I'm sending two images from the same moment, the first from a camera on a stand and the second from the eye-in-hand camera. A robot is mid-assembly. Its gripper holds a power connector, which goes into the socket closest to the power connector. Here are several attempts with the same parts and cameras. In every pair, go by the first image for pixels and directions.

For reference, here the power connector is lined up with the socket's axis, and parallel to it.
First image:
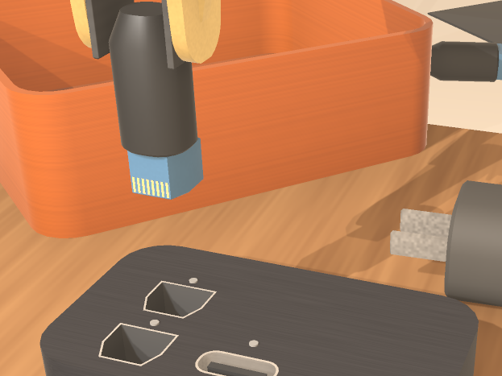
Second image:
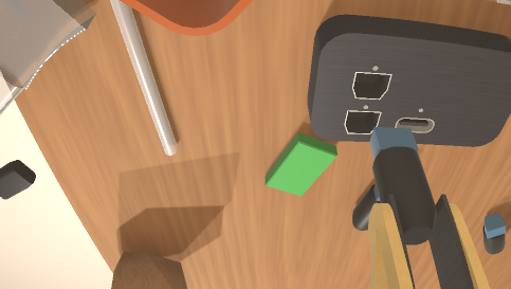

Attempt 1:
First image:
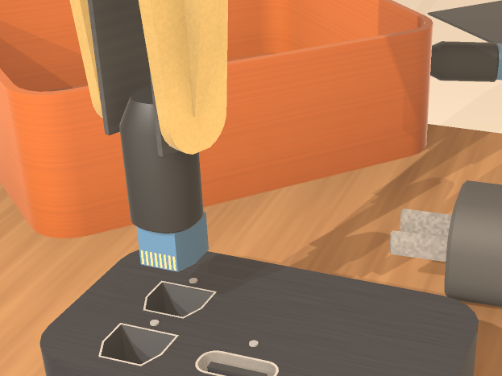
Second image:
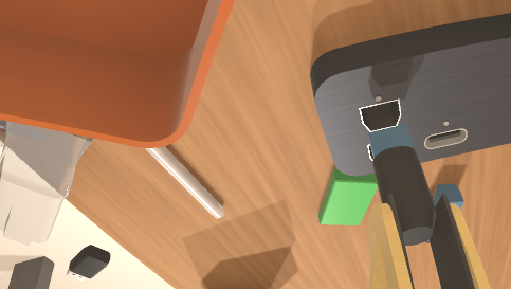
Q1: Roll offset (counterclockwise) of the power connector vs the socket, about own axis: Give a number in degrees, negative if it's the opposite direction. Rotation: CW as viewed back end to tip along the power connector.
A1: 0
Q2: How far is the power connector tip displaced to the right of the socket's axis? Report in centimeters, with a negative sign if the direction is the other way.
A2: -0.01
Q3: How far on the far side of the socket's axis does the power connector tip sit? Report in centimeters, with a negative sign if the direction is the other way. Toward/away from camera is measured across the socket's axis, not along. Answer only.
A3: 0.01
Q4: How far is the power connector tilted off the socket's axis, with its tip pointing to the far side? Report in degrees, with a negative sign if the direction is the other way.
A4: 0
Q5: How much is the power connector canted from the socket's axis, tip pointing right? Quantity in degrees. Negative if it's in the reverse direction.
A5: 0
